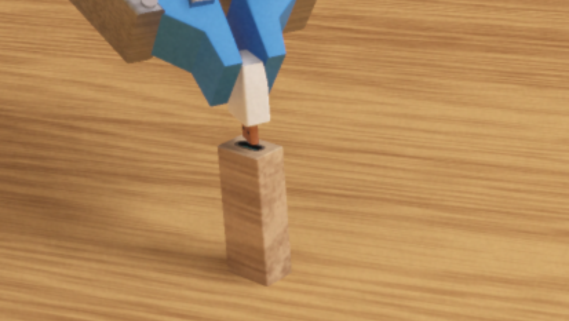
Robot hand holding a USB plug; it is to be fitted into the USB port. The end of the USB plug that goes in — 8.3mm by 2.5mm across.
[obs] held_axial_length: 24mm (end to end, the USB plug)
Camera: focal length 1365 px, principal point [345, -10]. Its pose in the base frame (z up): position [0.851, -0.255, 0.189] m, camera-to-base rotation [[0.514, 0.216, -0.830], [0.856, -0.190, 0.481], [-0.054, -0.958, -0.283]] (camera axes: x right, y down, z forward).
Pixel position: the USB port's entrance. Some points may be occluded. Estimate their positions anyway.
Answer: [249, 145]

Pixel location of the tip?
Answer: [250, 140]

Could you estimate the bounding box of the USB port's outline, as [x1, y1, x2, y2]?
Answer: [237, 141, 262, 150]

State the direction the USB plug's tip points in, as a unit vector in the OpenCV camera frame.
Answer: [0.05, 0.96, 0.28]

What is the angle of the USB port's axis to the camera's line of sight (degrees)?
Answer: 67°

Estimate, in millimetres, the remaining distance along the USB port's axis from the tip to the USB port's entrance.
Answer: 2 mm

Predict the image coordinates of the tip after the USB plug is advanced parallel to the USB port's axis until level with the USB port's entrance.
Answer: [251, 147]

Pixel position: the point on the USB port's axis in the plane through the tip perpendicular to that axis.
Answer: [249, 138]

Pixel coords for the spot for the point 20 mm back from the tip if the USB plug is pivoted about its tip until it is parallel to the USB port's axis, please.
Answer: [245, 73]

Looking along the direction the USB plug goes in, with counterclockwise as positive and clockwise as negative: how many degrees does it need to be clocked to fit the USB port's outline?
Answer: 24°

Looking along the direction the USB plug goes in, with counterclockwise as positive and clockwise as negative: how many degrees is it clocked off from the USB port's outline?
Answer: -24°

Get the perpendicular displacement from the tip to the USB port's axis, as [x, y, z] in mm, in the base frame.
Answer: [-1.4, 0.2, 0.0]

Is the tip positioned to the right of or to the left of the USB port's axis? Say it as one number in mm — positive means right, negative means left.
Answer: 0

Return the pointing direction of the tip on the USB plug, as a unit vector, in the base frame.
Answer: [0.00, 0.00, -1.00]

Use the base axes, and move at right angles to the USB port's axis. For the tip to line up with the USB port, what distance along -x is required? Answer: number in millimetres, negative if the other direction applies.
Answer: 1

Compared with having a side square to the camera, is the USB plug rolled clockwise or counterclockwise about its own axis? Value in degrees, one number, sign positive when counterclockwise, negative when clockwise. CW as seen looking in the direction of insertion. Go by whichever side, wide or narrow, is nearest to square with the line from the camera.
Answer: 20

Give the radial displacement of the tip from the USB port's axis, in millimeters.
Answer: 1 mm
